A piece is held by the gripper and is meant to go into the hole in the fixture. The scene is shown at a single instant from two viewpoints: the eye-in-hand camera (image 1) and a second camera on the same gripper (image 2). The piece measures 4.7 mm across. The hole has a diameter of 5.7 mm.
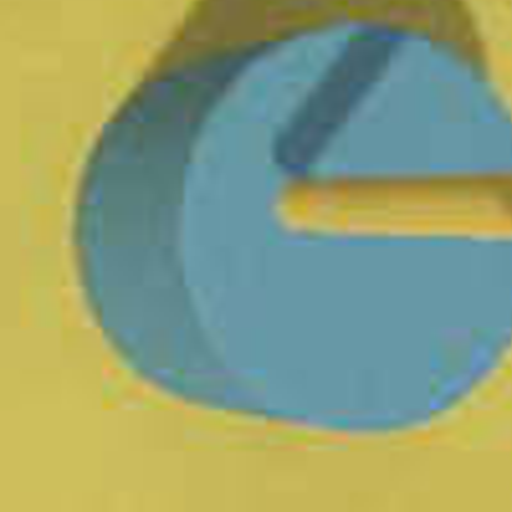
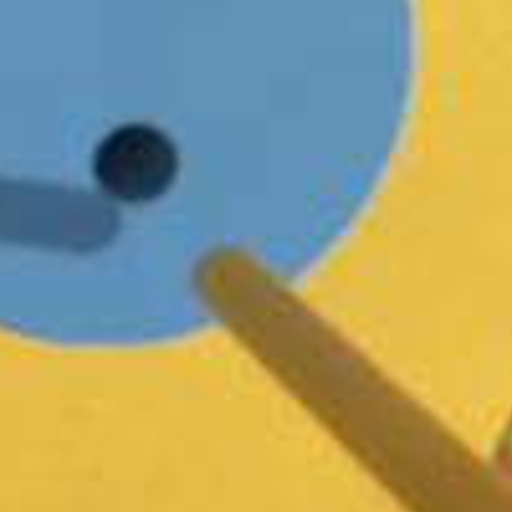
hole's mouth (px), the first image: (311, 202)
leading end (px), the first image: (297, 204)
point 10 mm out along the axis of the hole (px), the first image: (362, 199)
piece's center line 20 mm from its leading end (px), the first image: (412, 204)
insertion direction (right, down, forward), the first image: [-0.35, 0.03, 0.94]
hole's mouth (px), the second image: (134, 164)
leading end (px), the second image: (225, 277)
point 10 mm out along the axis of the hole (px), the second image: (176, 208)
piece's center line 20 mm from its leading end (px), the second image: (341, 388)
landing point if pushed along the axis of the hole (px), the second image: (184, 234)
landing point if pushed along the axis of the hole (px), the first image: (254, 207)

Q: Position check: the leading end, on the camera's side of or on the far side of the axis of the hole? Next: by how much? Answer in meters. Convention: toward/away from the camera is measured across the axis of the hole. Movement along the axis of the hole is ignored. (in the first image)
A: 0.0061 m to the camera's side

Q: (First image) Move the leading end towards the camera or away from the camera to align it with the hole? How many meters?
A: 0.0061 m away

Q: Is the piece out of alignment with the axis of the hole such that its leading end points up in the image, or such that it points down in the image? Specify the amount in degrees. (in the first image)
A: 2° up

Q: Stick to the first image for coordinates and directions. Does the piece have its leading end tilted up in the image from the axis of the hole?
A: yes

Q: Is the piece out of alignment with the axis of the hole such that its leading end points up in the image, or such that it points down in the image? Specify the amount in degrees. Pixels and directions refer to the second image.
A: 1° down
